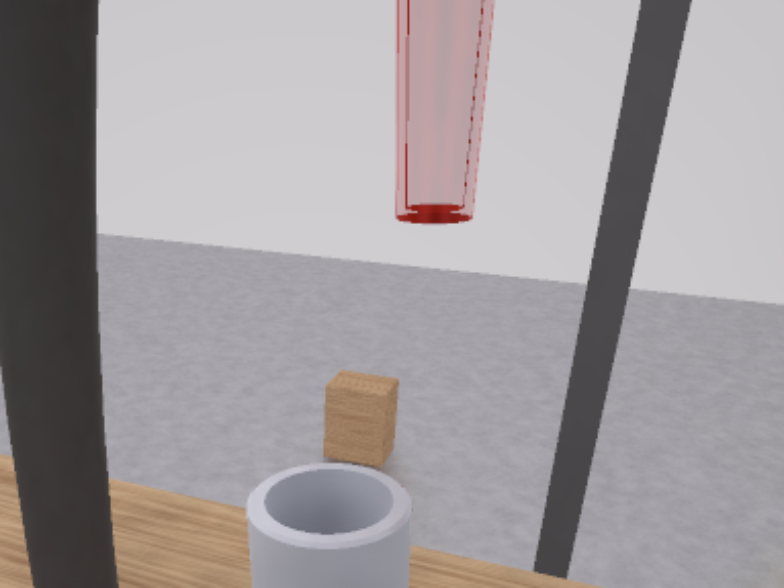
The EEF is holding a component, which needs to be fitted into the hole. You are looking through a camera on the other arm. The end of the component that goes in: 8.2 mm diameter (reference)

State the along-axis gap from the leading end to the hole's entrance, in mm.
24.8

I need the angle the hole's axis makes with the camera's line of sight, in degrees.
60

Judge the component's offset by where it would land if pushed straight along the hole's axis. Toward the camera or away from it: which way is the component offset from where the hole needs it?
Away

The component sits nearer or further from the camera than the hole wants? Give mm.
Further, 5.5 mm.

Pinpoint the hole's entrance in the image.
(328, 499)

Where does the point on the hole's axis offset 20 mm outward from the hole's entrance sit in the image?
(325, 291)

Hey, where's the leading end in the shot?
(433, 217)

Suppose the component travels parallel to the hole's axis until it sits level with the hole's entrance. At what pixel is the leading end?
(420, 473)

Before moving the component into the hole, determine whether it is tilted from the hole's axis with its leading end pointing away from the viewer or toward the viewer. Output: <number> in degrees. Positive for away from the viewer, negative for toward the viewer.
-2
